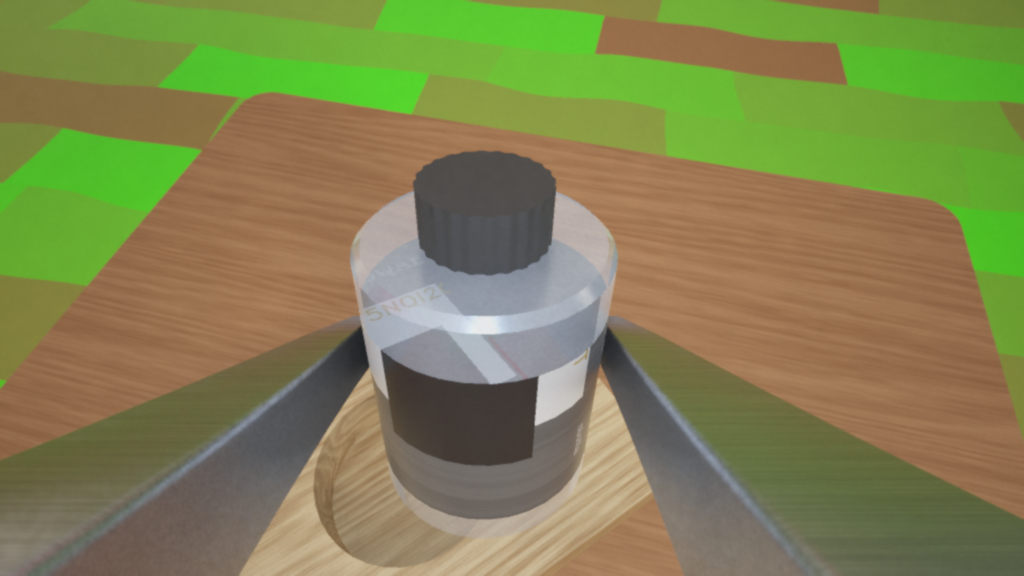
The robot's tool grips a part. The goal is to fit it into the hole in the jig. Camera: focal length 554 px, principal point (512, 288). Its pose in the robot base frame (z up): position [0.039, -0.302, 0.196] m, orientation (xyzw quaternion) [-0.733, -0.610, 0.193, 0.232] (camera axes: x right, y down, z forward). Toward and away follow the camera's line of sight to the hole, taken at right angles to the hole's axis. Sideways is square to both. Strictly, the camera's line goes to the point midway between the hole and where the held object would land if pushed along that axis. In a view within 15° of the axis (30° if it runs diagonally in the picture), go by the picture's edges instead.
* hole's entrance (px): (405, 467)
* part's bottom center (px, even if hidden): (486, 449)
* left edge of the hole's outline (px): (314, 501)
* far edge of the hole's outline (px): (384, 390)
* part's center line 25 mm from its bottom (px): (485, 387)
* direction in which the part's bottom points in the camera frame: [-0.03, 0.79, 0.62]
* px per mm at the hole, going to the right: 3.4
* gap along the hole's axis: 21 mm
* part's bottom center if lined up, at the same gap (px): (393, 444)
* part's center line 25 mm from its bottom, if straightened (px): (482, 413)
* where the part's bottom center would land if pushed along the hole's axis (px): (488, 472)
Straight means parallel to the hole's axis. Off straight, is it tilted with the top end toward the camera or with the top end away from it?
Top away
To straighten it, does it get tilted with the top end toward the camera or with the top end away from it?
Top toward
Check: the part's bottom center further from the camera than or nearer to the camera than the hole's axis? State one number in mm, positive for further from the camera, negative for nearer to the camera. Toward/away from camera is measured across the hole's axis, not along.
-10
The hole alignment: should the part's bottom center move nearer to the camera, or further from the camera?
further
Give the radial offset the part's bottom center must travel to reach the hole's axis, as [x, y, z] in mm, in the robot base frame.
[-5.9, -24.8, 0.0]
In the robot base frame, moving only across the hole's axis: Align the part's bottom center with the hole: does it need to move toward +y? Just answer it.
no
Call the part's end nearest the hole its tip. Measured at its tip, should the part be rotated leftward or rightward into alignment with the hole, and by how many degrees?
Rightward, 7°
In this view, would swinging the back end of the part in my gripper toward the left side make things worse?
No
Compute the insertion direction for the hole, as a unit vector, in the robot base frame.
[0.00, 0.00, -1.00]
